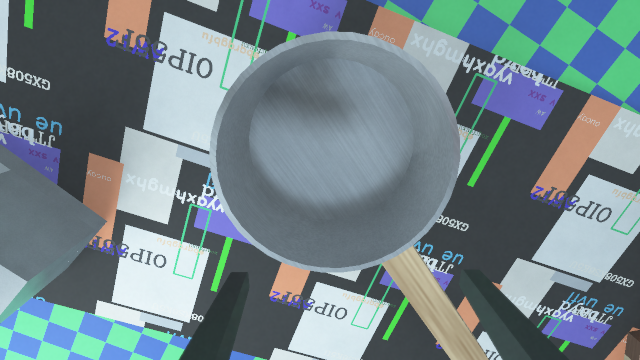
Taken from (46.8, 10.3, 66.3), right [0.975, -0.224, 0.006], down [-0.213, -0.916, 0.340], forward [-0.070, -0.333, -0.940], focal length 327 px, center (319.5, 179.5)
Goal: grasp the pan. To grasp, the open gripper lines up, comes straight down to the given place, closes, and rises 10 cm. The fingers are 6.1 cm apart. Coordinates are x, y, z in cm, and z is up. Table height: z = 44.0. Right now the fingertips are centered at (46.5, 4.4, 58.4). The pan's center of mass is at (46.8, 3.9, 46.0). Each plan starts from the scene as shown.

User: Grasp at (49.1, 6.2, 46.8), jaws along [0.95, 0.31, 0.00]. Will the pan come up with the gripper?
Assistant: No

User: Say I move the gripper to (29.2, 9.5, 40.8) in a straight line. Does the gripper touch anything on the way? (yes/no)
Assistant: yes

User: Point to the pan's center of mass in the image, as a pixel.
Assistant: (340, 163)

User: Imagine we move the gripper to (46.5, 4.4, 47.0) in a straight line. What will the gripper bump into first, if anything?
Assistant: Nothing
